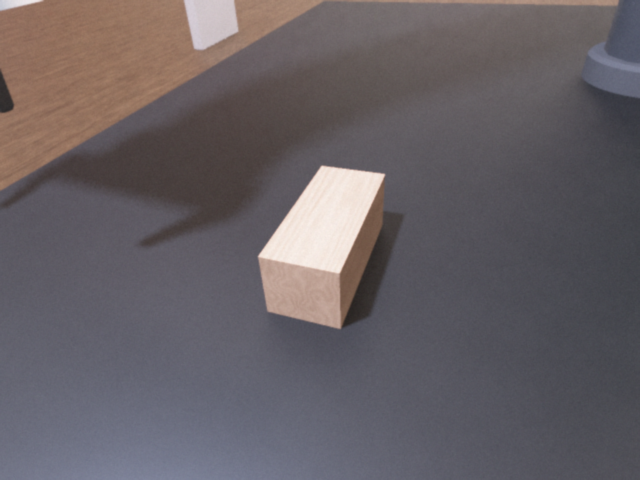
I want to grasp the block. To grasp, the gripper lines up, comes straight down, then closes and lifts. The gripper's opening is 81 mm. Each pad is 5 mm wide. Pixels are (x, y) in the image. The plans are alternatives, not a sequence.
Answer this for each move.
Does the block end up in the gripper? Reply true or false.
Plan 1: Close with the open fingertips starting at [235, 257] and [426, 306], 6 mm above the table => true
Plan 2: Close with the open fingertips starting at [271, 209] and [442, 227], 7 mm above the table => true
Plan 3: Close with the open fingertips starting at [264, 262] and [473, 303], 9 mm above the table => true
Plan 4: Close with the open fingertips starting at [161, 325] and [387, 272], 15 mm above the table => false
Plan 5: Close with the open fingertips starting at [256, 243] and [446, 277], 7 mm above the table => true
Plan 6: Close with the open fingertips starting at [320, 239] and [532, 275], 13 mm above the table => false
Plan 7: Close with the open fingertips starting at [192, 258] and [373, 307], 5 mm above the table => true
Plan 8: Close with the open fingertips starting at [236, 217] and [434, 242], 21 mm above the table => true
